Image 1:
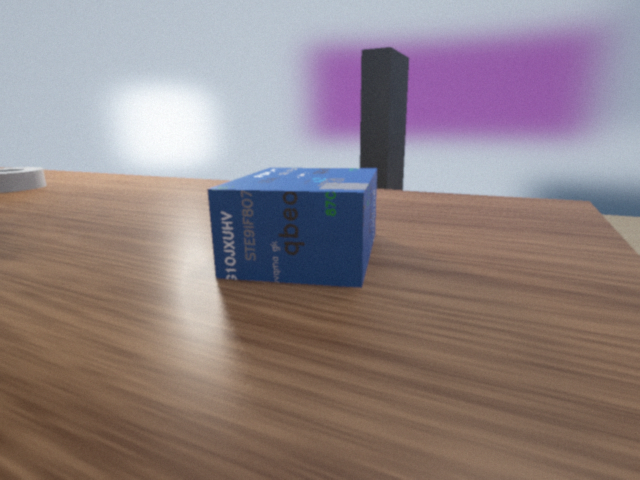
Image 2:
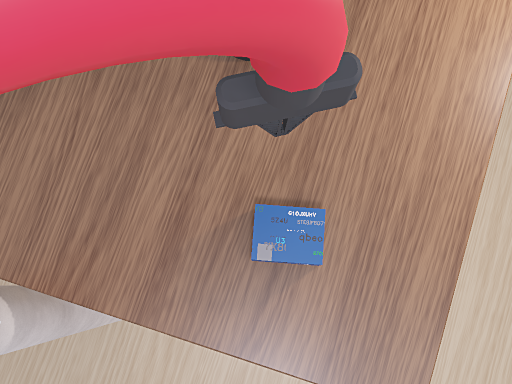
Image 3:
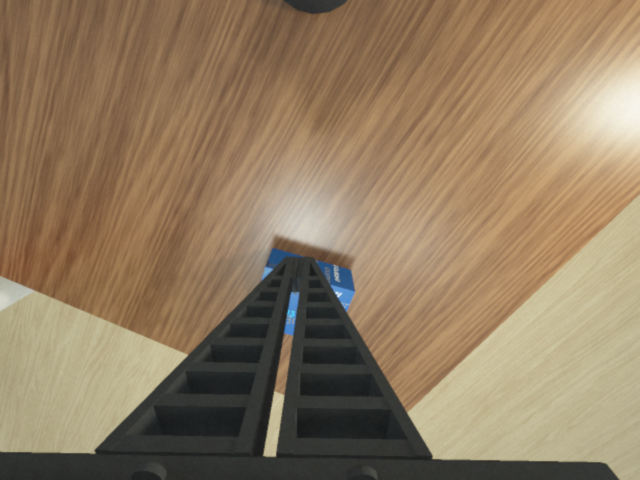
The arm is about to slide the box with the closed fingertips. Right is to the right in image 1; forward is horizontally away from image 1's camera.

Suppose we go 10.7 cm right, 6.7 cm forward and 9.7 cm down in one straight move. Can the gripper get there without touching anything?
Yes.
